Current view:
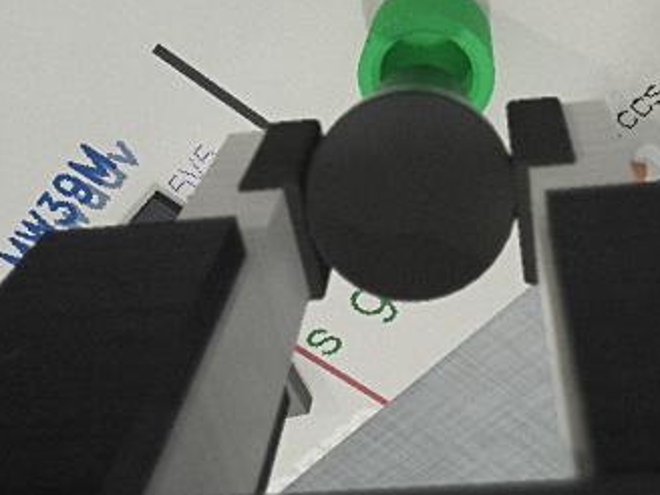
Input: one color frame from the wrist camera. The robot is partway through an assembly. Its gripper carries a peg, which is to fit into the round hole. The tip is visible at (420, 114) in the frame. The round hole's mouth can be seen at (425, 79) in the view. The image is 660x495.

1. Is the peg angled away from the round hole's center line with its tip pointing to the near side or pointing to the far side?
Far side
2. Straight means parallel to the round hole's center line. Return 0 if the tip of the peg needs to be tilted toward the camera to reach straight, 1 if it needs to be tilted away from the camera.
0
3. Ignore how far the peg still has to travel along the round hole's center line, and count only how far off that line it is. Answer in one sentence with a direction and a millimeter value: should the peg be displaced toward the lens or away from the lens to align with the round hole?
It should be displaced 1.8 mm toward the lens.
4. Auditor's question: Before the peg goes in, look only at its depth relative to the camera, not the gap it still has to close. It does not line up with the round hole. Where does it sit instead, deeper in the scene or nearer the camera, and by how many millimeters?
Deeper in the scene, 1.8 mm
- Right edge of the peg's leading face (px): (465, 120)
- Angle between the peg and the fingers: 22°
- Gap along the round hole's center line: 16.1 mm
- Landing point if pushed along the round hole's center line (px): (424, 84)
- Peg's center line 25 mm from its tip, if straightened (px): (413, 174)
